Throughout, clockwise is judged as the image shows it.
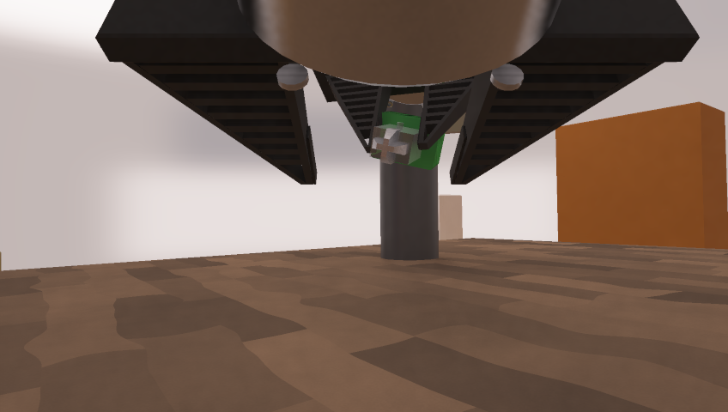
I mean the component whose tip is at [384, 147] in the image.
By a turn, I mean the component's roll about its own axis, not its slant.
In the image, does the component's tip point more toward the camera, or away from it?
toward

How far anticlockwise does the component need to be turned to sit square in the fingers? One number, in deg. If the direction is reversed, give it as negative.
15

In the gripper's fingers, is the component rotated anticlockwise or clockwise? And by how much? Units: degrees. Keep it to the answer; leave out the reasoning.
clockwise, 15 degrees
